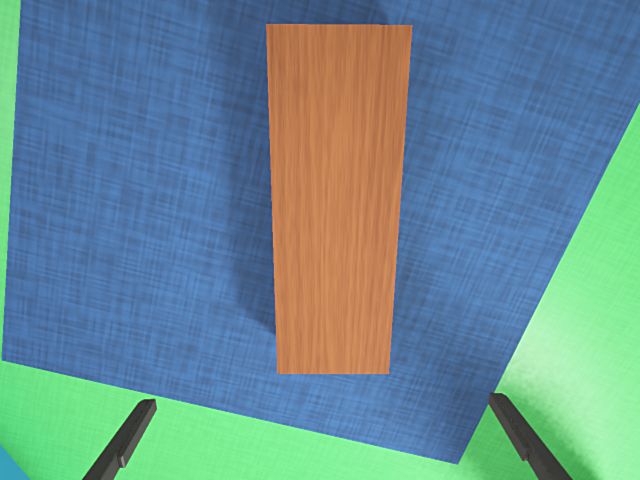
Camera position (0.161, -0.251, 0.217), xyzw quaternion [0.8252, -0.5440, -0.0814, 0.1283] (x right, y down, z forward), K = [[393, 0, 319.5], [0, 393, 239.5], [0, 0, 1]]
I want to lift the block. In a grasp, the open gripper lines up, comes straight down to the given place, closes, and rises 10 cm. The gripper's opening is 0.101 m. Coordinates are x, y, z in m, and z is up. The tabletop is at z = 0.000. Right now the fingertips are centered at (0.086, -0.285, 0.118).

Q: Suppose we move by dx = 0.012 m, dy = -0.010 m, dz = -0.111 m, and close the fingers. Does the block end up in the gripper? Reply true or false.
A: true
